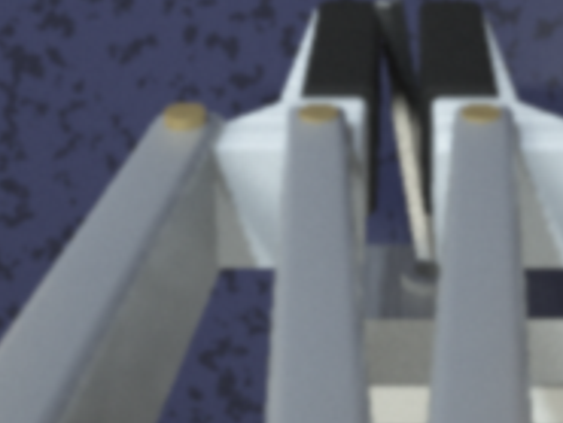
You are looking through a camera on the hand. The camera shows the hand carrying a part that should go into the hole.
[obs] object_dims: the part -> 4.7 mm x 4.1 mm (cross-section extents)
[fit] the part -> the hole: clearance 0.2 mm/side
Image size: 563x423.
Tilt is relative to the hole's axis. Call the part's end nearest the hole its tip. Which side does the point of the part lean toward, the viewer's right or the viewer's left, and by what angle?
The viewer's right, 8.7°

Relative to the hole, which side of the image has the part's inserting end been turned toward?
Right

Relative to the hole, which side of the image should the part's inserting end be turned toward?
Left

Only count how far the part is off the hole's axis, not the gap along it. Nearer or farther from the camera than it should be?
nearer

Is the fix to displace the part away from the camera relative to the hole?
Yes
